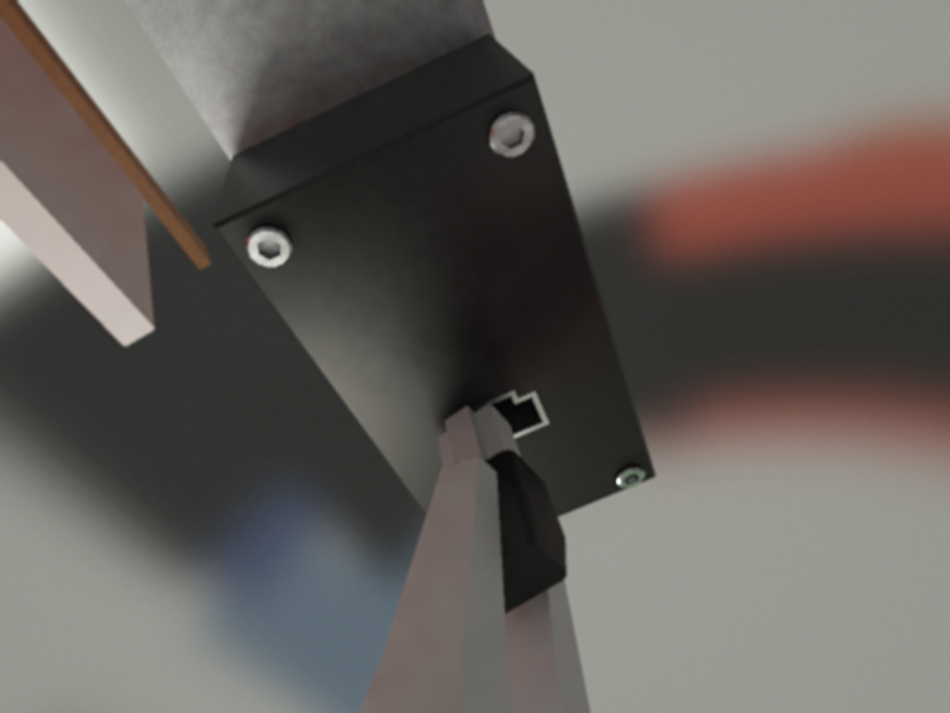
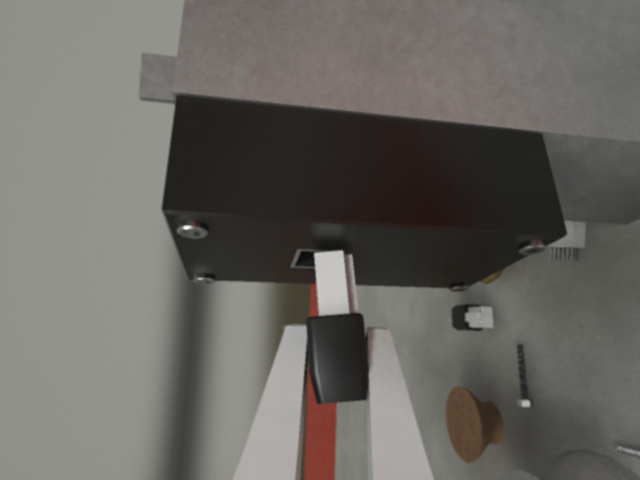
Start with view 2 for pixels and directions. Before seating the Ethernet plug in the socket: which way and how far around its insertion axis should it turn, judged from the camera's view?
clockwise 12°

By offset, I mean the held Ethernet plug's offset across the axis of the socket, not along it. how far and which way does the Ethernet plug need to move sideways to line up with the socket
4.4 mm left

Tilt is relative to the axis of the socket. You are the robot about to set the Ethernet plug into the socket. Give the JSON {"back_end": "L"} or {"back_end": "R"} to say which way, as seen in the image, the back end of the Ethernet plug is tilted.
{"back_end": "R"}

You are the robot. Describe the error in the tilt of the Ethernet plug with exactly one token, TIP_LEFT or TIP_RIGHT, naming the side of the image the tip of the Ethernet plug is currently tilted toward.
TIP_LEFT

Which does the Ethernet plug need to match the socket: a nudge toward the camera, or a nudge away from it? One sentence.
It needs a nudge away from the camera.
